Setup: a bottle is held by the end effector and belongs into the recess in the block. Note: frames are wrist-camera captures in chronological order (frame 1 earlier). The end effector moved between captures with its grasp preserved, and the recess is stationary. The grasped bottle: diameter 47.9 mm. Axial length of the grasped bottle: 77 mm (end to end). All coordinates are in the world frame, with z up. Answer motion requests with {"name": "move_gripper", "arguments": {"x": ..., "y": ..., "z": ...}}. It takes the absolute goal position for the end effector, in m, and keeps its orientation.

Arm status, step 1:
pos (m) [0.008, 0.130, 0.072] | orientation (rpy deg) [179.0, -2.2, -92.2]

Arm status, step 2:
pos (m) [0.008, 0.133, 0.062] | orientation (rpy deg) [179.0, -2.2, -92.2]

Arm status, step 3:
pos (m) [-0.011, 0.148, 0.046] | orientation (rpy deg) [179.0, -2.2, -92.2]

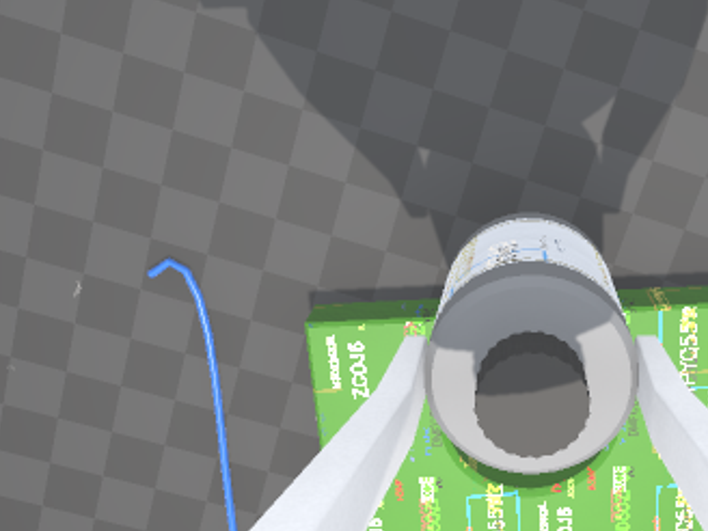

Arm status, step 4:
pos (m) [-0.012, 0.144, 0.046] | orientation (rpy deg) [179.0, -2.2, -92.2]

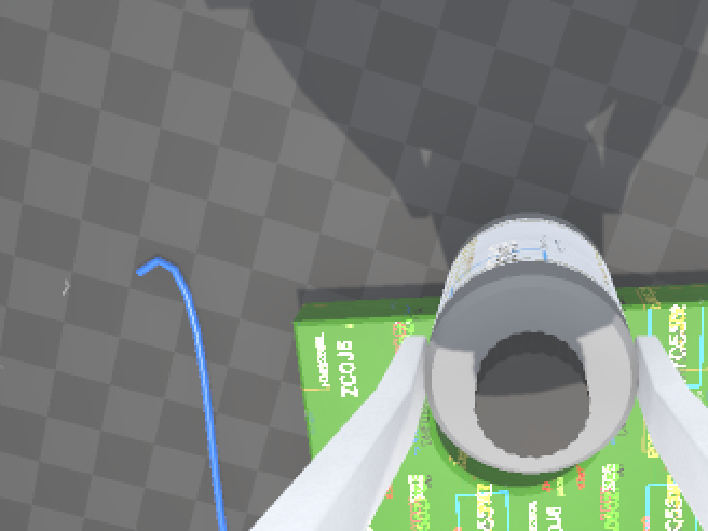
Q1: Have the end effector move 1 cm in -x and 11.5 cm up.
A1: {"name": "move_gripper", "arguments": {"x": -0.022, "y": 0.144, "z": 0.161}}
